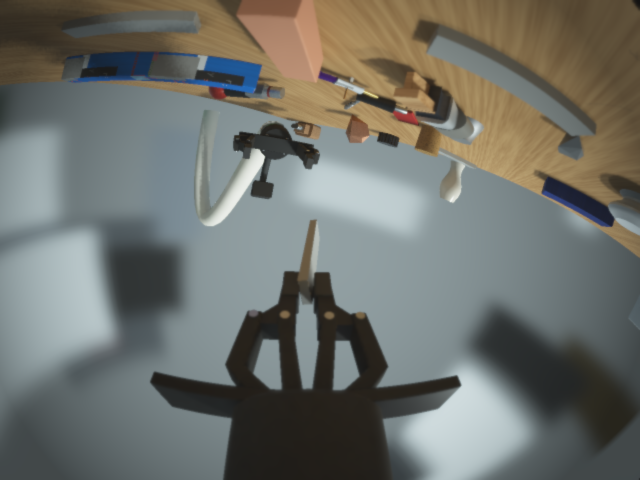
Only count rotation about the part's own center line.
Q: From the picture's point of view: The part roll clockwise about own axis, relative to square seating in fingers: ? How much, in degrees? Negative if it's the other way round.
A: -10.2

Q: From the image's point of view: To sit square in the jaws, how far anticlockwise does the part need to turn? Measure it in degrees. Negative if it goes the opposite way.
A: -10.2

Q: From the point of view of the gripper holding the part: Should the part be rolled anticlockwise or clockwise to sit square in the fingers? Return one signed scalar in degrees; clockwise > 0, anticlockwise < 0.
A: 10.2

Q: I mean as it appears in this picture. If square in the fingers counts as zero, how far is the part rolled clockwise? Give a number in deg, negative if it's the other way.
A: -10.2
